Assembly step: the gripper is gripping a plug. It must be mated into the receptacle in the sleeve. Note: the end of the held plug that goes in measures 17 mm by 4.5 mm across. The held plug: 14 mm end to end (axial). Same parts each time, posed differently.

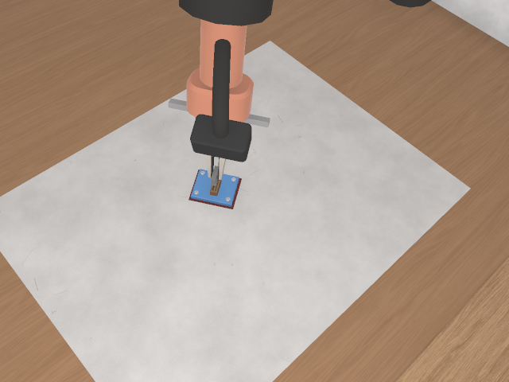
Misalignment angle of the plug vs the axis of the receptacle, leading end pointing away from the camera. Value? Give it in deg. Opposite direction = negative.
0
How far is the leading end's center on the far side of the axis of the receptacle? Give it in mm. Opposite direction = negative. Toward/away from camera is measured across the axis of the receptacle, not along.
0
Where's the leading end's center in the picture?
(215, 179)
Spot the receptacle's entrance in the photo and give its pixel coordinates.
(215, 184)
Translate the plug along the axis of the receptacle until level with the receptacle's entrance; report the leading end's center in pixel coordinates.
(215, 184)
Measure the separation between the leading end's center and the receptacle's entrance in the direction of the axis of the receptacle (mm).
11 mm

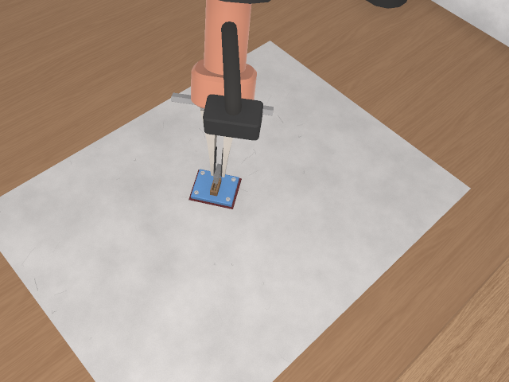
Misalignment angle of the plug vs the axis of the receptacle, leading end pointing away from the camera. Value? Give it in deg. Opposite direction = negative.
1
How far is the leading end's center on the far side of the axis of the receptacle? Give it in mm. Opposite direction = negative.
-1
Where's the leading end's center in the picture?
(217, 177)
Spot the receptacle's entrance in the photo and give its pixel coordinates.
(215, 184)
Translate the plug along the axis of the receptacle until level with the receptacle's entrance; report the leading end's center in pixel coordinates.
(218, 184)
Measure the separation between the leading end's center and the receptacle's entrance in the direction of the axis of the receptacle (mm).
17 mm

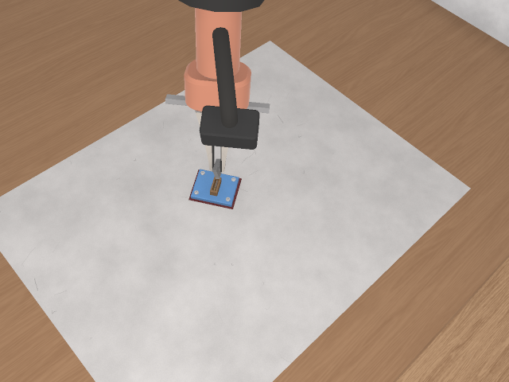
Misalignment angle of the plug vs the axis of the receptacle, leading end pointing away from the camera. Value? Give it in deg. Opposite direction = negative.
-14
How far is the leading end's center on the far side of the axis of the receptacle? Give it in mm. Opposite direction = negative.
2
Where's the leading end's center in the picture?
(219, 173)
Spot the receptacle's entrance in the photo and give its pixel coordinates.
(215, 184)
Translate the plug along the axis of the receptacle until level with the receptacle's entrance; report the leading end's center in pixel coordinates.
(219, 182)
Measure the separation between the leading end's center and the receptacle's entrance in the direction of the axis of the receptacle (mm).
19 mm
